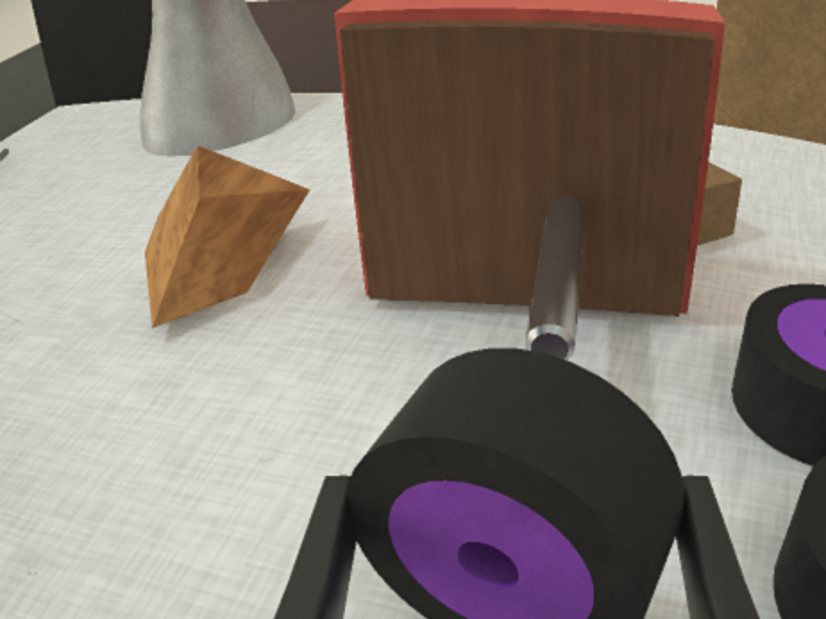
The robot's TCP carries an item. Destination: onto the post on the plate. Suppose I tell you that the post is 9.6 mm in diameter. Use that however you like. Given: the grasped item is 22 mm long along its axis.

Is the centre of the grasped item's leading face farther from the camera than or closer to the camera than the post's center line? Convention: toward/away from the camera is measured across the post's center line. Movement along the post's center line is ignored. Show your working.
Leading end at [542, 469], post at [549, 348]
Gap along the axis ≈ 31.8 mm
Pushed straight on, it lands at [555, 354]
Its miss has a component of 5.3 px farther from the camera
Scale that way ≈ 4.25 px/mm
Offset = 5.3 / 4.25 = 1.2 mm
Answer: farther
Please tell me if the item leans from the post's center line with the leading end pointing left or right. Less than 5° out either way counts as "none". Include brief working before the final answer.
Leading end at [542, 469]
20 mm back along its center line: [492, 558]
If it were straight, that would be at [531, 564]
The difference has a component of 40.6 px left
At about 6.86 px/mm, that's 40.6 / 6.86 = 5.9 mm
Its tail end leans asin(5.9 / 20) = 17° that way, so its leading end points right
Answer: right
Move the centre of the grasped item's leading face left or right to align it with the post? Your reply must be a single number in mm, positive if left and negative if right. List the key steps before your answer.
Leading end at [542, 469], post at [549, 348]
Gap along the axis ≈ 31.8 mm
Pushed straight on, it lands at [555, 354]
Its miss has a component of 6.6 px right
Scale that way ≈ 5.26 px/mm
Offset = 6.6 / 5.26 = 1.3 mm
Answer: 1.3
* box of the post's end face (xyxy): [530, 333, 568, 363]
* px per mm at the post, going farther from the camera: 4.3
